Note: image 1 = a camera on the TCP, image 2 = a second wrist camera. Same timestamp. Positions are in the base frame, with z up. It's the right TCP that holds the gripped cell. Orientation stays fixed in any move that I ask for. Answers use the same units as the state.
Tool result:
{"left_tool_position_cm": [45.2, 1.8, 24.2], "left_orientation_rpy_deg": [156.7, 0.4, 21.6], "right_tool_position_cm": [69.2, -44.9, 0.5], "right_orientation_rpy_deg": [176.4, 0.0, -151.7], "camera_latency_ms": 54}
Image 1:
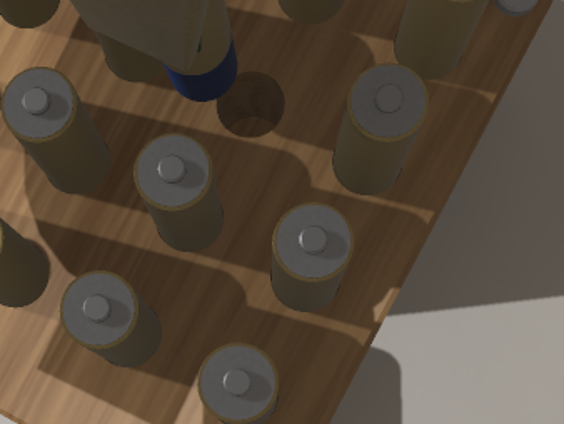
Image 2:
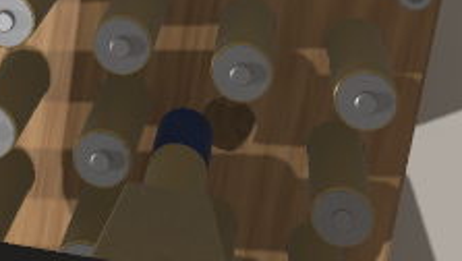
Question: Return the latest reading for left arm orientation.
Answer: [156.7, 0.4, 21.6]
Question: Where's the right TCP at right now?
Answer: [69.2, -44.9, 0.5]
